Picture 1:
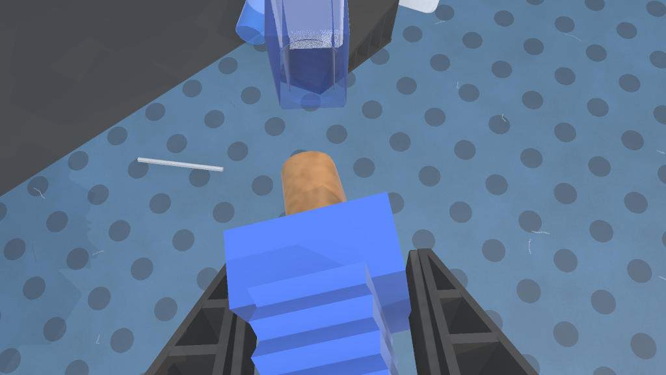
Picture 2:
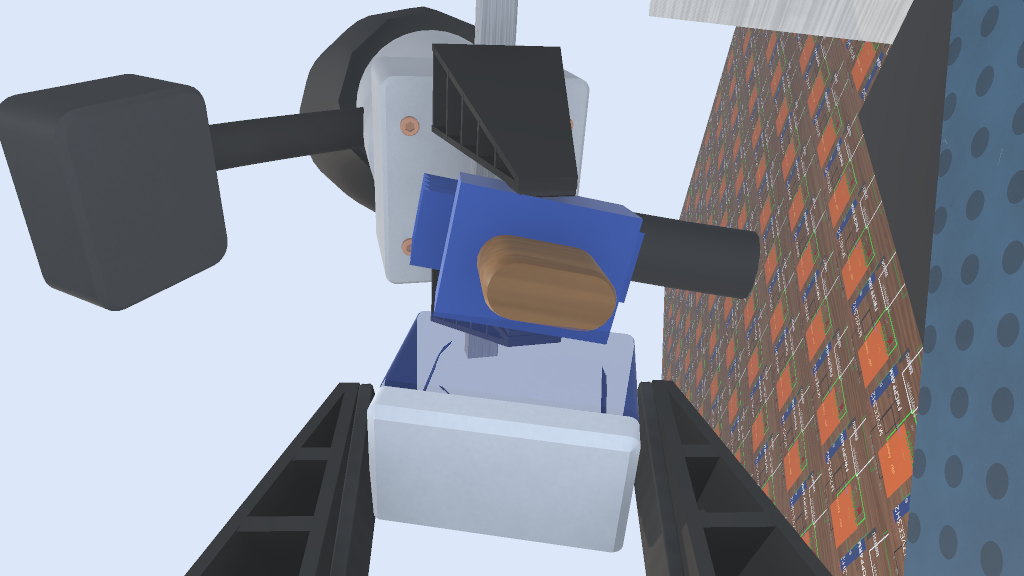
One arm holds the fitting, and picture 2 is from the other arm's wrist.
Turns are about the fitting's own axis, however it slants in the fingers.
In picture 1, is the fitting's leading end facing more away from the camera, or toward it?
Away
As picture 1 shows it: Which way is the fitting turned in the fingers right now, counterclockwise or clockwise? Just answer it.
Counterclockwise
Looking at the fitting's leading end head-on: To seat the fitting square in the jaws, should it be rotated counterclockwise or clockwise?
Counterclockwise
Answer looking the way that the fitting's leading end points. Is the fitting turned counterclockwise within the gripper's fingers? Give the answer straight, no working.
Yes
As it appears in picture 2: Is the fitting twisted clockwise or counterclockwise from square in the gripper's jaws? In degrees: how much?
Clockwise, 10.3°
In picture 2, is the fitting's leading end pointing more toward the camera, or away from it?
Toward
